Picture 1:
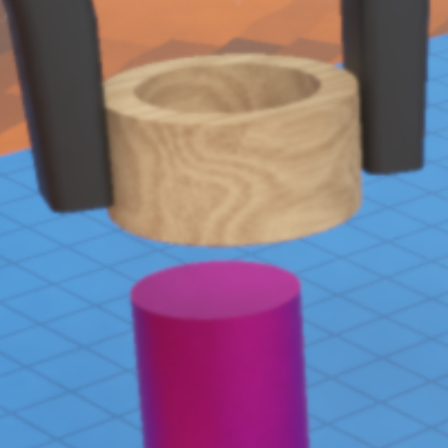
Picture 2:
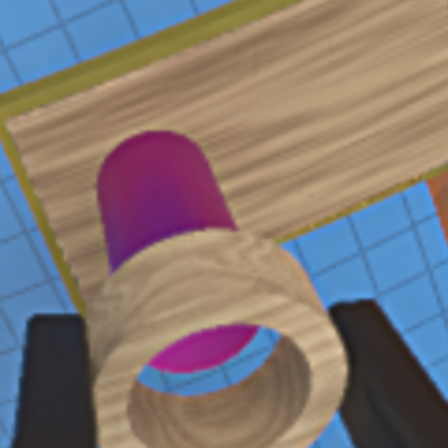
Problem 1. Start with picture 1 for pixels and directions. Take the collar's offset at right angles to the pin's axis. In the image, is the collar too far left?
No

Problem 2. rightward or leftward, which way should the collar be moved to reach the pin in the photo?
leftward

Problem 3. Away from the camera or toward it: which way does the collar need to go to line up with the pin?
away

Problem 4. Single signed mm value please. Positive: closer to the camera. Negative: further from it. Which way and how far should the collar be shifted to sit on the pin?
-6.7

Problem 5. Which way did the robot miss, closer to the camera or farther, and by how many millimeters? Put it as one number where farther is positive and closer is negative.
-6.7 mm
